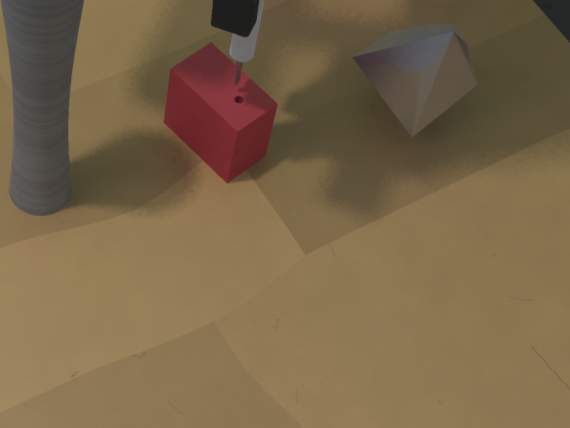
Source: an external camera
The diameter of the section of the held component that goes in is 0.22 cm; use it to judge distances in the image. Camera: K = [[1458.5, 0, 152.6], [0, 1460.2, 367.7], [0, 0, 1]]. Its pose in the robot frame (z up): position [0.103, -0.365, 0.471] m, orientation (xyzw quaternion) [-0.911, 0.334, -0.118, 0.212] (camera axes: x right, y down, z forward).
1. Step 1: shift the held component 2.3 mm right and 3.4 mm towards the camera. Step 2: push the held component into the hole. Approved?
Yes. It's already straight, so go ahead.
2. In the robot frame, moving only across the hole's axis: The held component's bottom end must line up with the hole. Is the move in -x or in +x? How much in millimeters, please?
-x, 1.2 mm
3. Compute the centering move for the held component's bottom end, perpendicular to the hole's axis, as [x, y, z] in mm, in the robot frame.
[-1.2, -3.9, 0.0]
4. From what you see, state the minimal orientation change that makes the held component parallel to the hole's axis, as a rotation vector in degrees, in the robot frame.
[0, 0, 0]
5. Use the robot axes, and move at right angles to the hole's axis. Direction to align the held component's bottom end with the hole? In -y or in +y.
-y
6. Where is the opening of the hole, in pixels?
(239, 99)
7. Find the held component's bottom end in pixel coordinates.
(235, 85)
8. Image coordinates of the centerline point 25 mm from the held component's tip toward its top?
(243, 40)
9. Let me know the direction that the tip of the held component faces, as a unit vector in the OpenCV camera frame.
[-0.07, 0.47, 0.88]
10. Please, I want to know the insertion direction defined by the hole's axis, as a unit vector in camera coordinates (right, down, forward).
[-0.07, 0.46, 0.88]
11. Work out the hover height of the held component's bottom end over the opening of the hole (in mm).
3.5 mm
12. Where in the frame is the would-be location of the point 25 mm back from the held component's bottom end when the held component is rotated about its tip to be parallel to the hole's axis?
(244, 40)
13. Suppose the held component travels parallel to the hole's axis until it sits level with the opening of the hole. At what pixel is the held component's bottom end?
(234, 91)
